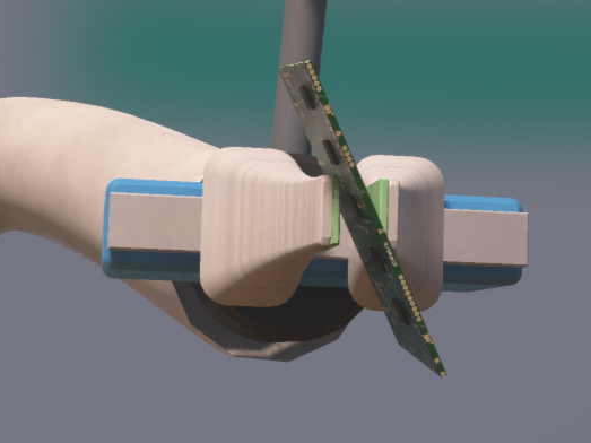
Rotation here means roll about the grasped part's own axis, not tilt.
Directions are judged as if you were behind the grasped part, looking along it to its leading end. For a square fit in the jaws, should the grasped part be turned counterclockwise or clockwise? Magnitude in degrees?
Counterclockwise, 28 degrees
